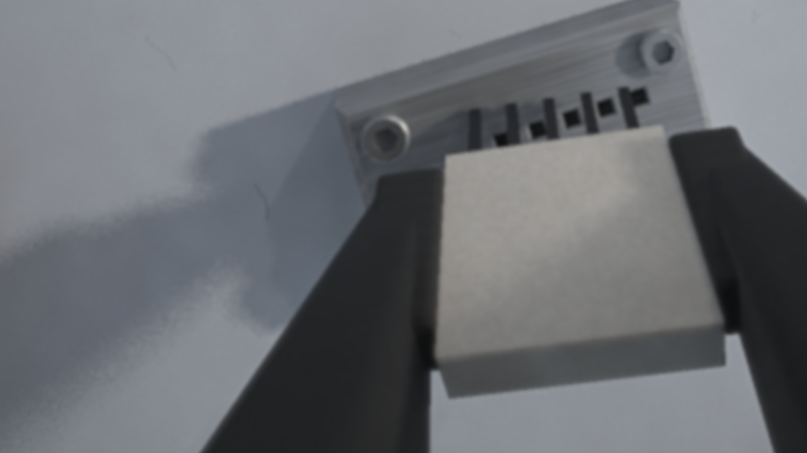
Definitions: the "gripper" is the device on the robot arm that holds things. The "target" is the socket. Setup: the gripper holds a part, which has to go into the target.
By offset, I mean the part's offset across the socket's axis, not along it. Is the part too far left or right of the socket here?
left
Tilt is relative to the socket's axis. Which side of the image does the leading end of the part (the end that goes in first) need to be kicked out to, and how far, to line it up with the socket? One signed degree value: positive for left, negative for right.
7°
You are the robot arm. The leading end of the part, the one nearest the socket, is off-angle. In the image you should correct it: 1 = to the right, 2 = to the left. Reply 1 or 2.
2
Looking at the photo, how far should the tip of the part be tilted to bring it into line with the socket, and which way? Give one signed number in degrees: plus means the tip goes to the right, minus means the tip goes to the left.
-7°
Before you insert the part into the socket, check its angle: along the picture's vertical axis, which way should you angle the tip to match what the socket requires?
Down
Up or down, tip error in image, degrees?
Up 24°
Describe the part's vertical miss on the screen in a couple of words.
Too far up
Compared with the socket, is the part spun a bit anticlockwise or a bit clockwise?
clockwise
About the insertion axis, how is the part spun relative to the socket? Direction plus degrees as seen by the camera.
CW 3°
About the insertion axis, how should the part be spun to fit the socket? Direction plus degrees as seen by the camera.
CCW 3°
